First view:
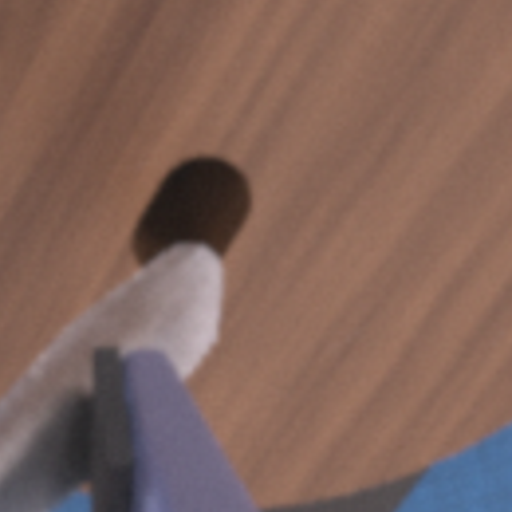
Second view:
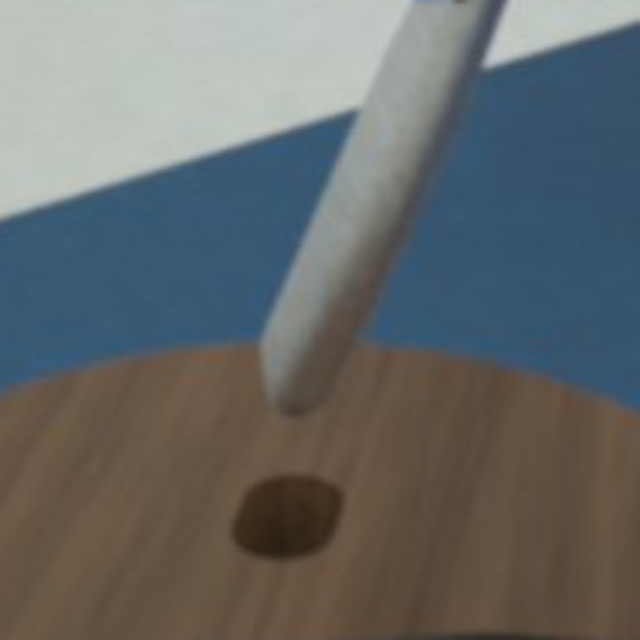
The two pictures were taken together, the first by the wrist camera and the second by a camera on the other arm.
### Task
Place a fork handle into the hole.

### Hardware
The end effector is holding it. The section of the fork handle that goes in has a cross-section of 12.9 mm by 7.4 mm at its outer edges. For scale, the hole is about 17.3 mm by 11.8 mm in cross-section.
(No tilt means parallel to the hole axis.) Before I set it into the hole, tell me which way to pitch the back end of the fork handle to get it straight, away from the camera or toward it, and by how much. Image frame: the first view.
Away from the camera by 18°

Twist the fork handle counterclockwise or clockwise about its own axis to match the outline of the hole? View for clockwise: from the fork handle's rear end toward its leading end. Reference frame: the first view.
Clockwise

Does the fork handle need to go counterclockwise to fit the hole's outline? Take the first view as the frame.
No

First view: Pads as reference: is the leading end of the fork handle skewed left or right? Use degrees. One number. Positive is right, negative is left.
18

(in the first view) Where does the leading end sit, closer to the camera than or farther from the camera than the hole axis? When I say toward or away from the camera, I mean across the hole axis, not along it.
Farther

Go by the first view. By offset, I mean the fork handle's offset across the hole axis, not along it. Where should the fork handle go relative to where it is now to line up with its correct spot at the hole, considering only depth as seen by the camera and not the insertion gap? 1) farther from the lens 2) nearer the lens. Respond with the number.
2

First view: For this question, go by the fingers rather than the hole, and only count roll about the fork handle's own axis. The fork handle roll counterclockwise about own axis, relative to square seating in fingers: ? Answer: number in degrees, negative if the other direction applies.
-2

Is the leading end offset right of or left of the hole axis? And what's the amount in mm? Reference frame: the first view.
Left, 2.0 mm

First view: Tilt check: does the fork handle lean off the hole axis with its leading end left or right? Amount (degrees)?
Right, 13°
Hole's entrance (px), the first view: (191, 221)
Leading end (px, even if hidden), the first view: (194, 294)
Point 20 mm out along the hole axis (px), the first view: (211, 287)
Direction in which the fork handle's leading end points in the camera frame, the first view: [0.33, -0.25, 0.91]
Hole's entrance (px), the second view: (288, 515)
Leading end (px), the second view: (285, 394)
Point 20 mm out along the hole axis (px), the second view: (284, 364)
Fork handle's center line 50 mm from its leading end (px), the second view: (450, 24)
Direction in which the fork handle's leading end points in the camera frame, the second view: [-0.37, 0.78, 0.51]
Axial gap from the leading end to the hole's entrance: 14.0 mm
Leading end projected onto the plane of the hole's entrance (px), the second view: (287, 498)
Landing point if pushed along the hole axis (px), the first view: (182, 248)

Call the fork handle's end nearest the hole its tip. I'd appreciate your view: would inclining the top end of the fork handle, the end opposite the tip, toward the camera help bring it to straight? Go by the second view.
No

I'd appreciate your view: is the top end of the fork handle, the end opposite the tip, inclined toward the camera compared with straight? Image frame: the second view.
Yes
